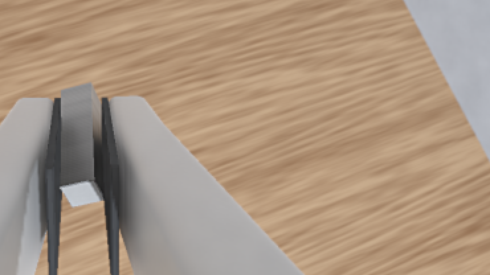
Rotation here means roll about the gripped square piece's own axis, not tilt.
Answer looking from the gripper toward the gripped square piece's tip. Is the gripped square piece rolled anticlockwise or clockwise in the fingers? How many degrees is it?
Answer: Anticlockwise, 18.5°
